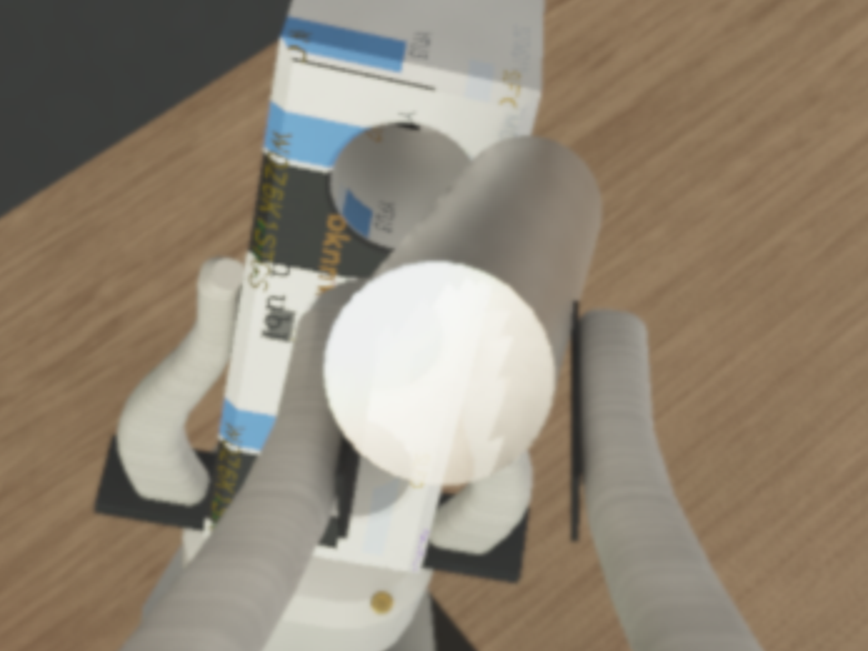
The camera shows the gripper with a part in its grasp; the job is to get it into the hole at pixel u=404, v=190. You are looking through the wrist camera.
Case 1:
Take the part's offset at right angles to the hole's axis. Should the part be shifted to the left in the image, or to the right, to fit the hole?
It should be shifted to the left.
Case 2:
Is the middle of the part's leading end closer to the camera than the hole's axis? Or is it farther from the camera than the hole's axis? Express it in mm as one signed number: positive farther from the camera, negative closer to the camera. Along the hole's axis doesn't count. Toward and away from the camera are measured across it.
-7.7
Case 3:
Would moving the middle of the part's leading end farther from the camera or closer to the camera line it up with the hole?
farther
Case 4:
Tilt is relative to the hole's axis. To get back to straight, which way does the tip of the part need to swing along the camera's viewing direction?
Toward the camera
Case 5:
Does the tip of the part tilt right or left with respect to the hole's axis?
right
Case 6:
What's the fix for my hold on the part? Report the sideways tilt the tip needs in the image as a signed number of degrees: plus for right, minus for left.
-7°
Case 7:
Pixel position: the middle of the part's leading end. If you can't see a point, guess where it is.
(528, 208)
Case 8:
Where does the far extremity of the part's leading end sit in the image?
(518, 272)
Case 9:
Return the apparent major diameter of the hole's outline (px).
149 px
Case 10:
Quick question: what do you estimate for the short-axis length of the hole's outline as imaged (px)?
126 px
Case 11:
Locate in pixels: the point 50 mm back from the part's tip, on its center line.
(484, 291)
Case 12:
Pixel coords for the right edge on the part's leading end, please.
(594, 216)
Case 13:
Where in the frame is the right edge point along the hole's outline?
(478, 197)
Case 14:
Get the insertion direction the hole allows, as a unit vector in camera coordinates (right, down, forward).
[-0.02, -0.55, 0.83]
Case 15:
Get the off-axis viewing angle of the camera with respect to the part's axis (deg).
12 degrees
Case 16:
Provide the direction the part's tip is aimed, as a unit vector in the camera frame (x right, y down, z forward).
[0.05, -0.21, 0.98]
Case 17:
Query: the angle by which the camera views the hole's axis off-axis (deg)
31 degrees
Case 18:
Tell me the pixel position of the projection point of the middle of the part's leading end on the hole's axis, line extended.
(396, 243)
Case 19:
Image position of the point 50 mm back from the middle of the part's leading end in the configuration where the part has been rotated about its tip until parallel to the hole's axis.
(519, 445)
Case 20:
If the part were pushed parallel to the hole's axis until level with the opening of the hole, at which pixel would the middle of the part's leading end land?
(530, 156)
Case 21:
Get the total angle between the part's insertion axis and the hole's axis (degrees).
22 degrees
